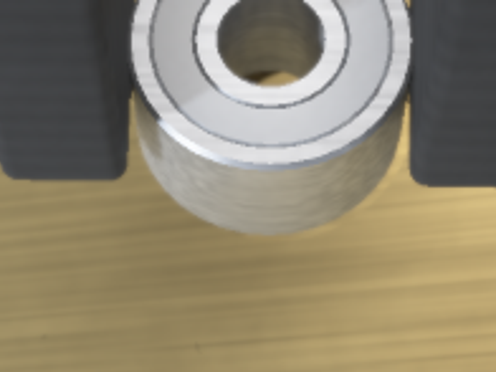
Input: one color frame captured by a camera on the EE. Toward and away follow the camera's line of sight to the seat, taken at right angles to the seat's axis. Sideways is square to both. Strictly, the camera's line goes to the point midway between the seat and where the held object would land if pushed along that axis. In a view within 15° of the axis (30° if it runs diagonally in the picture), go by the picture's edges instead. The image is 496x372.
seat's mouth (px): [289, 121]
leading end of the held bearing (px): [269, 114]
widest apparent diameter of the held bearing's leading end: 265 px
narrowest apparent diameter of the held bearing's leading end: 233 px
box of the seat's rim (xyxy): [169, 5, 414, 240]
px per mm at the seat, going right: 14.3
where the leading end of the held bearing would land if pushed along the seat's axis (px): [288, 158]

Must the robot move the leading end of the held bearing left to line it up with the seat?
no

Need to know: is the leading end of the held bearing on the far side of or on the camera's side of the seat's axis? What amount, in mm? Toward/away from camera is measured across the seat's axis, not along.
3 mm to the camera's side

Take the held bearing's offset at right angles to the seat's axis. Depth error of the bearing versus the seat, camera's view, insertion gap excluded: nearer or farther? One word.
nearer
